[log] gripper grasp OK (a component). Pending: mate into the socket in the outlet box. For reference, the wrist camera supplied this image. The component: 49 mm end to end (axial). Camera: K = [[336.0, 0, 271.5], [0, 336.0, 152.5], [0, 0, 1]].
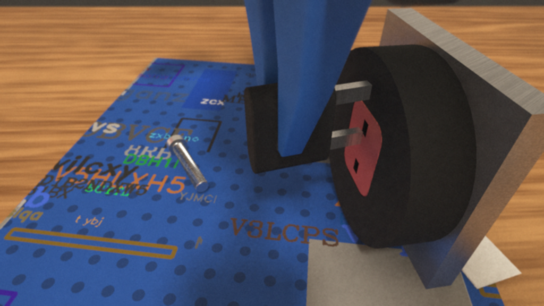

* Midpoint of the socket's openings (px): (360, 148)
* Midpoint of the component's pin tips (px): (364, 113)
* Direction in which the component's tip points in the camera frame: [0.96, -0.18, 0.21]
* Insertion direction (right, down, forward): [0.99, -0.09, 0.13]
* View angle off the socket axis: 68°
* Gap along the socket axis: 2.5 mm
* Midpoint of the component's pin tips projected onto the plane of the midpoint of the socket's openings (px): (370, 113)
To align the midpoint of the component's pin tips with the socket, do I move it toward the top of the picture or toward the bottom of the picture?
Down
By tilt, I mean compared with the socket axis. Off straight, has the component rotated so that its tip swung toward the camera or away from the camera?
Away from the camera
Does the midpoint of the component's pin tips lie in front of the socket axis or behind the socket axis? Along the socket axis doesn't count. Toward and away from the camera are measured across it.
In front
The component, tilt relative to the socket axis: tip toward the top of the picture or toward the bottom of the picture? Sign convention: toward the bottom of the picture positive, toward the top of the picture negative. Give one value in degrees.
-5
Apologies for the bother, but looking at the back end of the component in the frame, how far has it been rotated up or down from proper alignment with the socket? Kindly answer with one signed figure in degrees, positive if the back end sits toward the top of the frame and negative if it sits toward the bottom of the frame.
-5°
